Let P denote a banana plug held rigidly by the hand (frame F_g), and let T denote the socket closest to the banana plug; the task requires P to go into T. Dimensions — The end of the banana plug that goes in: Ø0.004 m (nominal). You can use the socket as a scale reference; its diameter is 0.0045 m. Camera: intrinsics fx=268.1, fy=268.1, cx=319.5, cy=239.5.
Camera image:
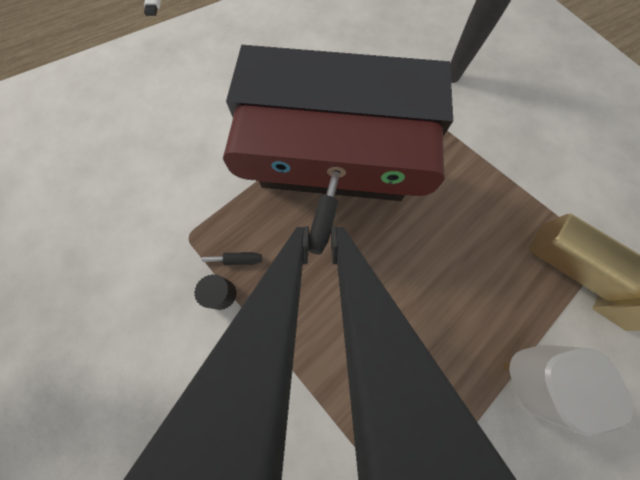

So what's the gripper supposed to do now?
Tilt the banana plug's tail end 7.8 degrees right and 3.6 degrees away from the camera, pivoting on its tip. Then guide it straight in.
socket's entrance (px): [336, 172]
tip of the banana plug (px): [336, 172]
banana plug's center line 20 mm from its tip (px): [328, 203]
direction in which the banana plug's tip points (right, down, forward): [0.24, -0.90, 0.36]
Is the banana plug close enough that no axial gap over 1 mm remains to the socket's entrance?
yes
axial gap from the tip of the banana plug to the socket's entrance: 0 mm
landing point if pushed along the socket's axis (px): [336, 172]
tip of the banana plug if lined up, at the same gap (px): [336, 172]
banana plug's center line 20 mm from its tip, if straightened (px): [333, 205]
